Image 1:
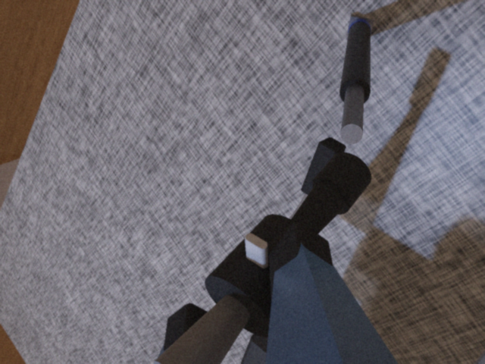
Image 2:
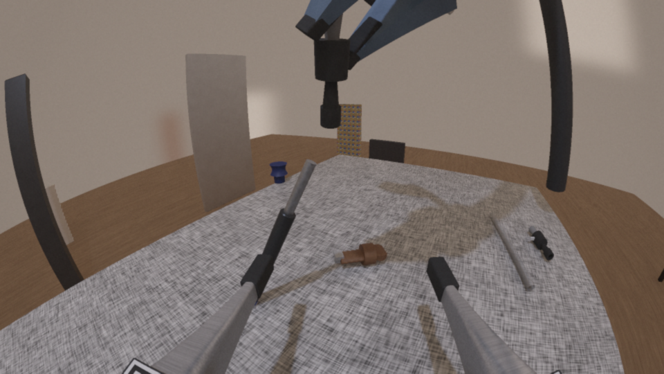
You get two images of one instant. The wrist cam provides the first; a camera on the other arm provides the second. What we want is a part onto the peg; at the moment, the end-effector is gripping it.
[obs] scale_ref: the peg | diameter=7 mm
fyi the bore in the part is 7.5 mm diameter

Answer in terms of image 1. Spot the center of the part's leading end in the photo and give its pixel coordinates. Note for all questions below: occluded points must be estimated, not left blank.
[351, 169]

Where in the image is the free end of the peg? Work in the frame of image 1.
[351, 134]

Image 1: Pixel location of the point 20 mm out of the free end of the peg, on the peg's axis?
[349, 163]

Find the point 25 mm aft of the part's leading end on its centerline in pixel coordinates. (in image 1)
[300, 230]

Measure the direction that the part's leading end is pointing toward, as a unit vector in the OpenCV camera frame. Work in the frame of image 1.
[0.61, -0.62, 0.50]

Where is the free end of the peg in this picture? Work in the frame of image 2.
[311, 161]

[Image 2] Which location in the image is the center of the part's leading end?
[330, 124]

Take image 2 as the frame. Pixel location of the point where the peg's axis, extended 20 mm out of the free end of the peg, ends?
[325, 132]

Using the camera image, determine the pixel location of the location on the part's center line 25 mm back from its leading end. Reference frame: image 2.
[331, 84]

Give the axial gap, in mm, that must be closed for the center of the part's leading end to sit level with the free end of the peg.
26 mm

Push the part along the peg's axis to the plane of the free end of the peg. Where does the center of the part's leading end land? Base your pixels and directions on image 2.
[312, 161]

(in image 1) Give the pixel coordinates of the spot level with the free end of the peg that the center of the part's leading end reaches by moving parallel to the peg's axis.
[354, 131]

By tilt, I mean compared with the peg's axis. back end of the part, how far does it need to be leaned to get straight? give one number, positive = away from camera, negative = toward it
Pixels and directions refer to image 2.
+23°

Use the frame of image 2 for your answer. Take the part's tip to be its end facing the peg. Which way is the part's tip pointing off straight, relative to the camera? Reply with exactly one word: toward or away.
away

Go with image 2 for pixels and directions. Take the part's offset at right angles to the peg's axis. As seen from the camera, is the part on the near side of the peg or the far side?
far

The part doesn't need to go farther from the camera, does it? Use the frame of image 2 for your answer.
No, it doesn't.

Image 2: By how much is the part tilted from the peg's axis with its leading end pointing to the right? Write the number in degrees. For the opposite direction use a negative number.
+22

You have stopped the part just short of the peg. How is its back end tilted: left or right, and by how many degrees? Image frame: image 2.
Left, 22°

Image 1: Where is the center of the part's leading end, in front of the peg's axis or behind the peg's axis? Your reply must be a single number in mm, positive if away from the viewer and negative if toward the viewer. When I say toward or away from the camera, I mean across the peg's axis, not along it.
-1

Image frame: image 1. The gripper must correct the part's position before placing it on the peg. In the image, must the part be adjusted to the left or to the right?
To the left

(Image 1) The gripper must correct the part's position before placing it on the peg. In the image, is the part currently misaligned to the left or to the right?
To the right
